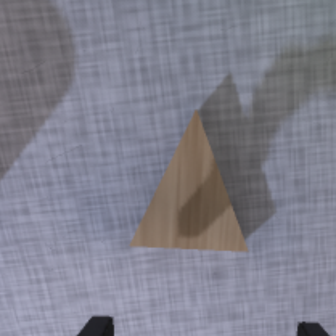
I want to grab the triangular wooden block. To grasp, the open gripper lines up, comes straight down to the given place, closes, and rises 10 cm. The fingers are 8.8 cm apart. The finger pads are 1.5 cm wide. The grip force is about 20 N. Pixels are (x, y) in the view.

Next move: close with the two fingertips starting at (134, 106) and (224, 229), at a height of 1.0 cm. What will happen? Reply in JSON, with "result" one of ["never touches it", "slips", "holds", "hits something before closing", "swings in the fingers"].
{"result": "hits something before closing"}
